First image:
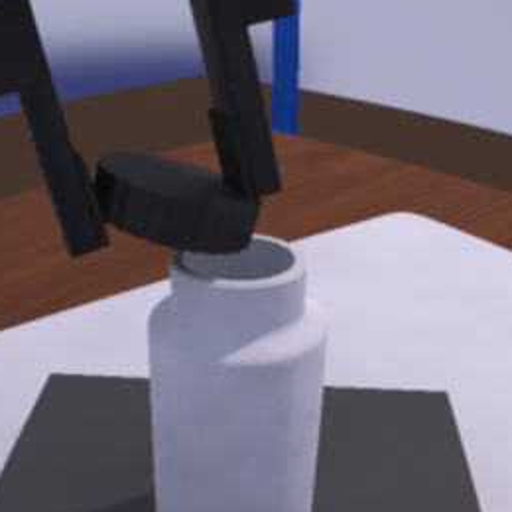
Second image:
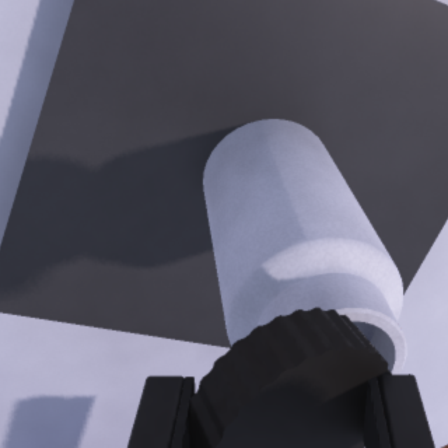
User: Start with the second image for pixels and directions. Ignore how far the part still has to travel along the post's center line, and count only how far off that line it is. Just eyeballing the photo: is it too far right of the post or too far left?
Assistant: It's too far left.
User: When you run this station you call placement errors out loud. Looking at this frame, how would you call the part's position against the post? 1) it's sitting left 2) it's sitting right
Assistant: 1
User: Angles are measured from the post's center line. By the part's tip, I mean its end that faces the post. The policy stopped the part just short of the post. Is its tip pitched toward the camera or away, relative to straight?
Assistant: Its tip is pitched toward the camera.
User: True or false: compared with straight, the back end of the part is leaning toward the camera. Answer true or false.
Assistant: false
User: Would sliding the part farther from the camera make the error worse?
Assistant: No
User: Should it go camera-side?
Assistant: No.
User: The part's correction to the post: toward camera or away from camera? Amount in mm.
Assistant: Away from camera, 10.6 mm.
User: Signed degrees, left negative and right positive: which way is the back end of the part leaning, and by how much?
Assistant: +16°
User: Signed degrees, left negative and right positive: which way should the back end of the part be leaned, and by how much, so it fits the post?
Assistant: -16°
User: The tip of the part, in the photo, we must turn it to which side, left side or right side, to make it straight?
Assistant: right
